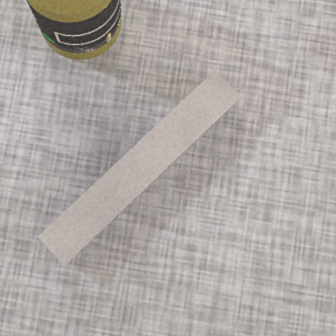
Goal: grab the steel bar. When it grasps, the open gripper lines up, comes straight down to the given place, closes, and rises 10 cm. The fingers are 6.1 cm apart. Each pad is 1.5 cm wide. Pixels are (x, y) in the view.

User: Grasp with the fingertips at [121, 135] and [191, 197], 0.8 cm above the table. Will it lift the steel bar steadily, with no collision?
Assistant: Yes.
